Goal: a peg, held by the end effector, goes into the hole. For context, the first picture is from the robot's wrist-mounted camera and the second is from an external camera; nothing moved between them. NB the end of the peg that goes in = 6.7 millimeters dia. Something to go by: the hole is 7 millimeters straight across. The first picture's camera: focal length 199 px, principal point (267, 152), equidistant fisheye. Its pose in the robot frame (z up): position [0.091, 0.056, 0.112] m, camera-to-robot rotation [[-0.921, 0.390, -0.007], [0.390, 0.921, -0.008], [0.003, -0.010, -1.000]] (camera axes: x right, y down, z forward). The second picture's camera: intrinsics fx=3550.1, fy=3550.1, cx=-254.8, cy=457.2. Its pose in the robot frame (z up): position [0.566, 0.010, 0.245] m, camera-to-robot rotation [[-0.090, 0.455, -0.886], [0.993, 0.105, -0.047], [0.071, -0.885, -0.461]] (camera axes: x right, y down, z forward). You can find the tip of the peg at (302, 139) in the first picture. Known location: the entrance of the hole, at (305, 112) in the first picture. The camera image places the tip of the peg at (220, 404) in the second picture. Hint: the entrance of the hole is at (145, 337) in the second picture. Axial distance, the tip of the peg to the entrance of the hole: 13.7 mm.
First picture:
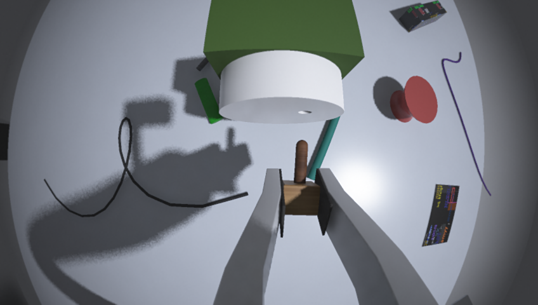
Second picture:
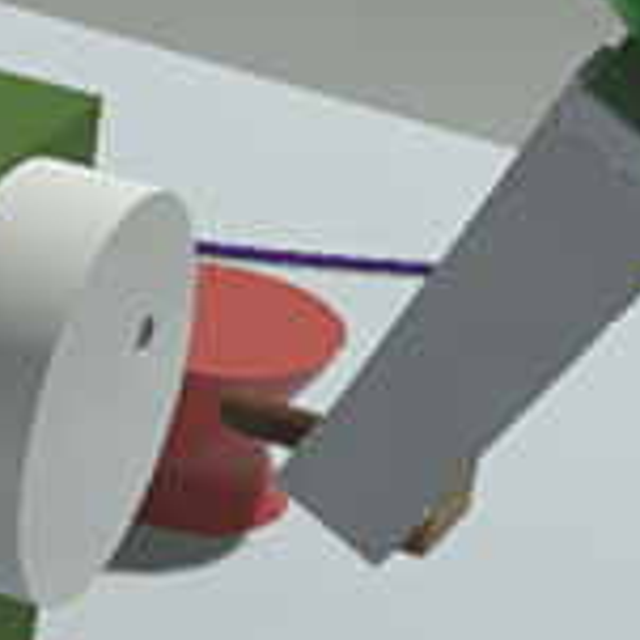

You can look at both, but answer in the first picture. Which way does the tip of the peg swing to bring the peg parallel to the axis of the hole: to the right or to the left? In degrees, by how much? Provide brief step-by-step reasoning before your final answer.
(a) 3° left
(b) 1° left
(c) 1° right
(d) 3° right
Tip at (302, 139)
30 mm back along its center line: (298, 194)
If it were straight, that would be at (301, 194)
The difference has a component of 3.2 px to the left
At about 1.81 px/mm, that's 3.2 / 1.81 = 1.8 mm
Its rear end leans asin(1.8 / 30) = 3° that way, so its tip points to the right
Final answer: a
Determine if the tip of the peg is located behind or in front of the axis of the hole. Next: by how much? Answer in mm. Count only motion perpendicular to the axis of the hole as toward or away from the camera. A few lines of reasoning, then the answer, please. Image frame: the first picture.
The first picture: tip at (302, 139), hole at (305, 112)
The second picture: tip at (220, 404), hole at (145, 337)
Let g be the gap along the axis, d the offset away from the first picture's camera, and s the offset to the right in the first picture
s ≈ -1.7 mm
In the first picture it looks 14.9 mm out along the axis: 0.98 g + 0.21 d = 14.9
In the second picture it looks 6.8 mm across the axis (down is positive): 0.8 d - 0.6 s = 6.8
Solving: g = 13.7 mm, d = 7.2 mm
Final answer: 7.2 mm behind
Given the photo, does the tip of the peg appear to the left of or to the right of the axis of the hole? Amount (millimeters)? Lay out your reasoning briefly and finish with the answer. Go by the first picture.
Tip at (302, 139), hole at (305, 112)
Gap along the axis ≈ 13.7 mm
Pushed straight in, it lands at (301, 115)
Its miss has a component of 3.2 px to the left
Scale that way ≈ 1.87 px/mm
Offset = 3.2 / 1.87 = 1.7 mm
Final answer: 1.7 mm left
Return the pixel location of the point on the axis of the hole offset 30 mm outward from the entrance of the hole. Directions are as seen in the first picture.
(305, 171)
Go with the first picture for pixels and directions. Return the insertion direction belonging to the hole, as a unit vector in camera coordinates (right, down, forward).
[0.00, -1.00, 0.01]
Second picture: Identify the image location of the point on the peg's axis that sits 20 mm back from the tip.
(339, 443)
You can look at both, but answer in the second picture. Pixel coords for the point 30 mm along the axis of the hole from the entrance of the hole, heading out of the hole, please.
(327, 389)
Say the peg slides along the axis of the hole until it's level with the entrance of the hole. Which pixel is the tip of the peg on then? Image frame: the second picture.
(138, 380)
